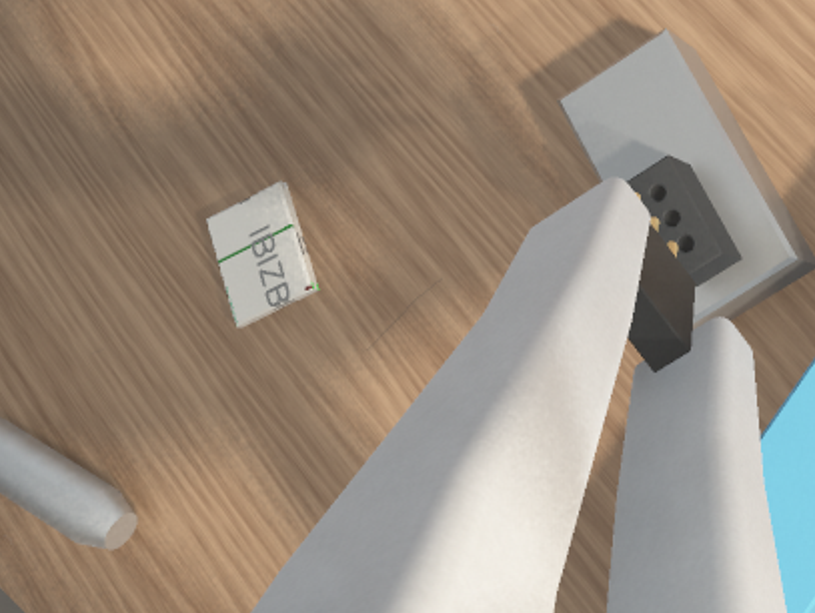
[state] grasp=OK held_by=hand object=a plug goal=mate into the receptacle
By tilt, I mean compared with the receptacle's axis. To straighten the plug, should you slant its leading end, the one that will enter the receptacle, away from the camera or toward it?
toward

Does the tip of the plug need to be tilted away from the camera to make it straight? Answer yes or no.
no

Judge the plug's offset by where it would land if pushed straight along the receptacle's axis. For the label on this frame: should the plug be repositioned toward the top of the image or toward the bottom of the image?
Top

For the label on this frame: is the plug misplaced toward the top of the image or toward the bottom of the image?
Bottom

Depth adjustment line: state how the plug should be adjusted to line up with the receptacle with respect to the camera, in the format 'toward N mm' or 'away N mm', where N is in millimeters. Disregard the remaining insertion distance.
away 2 mm

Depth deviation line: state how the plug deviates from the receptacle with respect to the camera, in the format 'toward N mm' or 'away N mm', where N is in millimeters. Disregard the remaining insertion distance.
toward 2 mm

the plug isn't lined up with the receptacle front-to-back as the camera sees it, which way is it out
forward, toward the camera

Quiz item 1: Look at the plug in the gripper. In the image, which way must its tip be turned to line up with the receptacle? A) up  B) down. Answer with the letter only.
B
